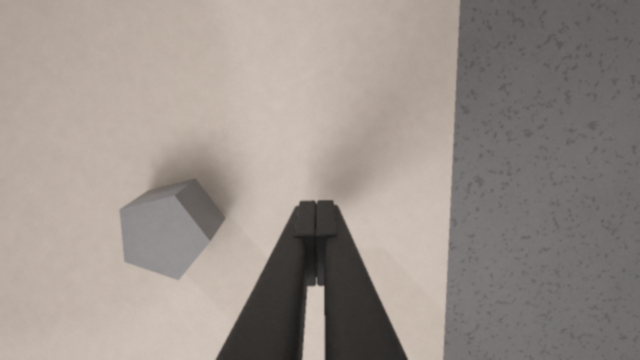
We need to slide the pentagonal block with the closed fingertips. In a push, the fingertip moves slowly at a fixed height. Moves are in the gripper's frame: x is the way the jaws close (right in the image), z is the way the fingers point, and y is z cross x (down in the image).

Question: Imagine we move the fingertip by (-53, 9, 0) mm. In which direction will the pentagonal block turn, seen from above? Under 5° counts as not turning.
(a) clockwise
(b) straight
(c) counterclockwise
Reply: a

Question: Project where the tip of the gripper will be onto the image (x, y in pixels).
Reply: (187, 244)

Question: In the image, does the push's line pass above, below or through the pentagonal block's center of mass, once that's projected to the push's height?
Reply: Below it

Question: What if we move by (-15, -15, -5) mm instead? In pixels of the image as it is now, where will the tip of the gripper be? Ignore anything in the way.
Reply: (276, 190)

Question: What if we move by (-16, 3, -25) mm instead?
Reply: (269, 258)

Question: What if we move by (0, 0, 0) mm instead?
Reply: (317, 220)
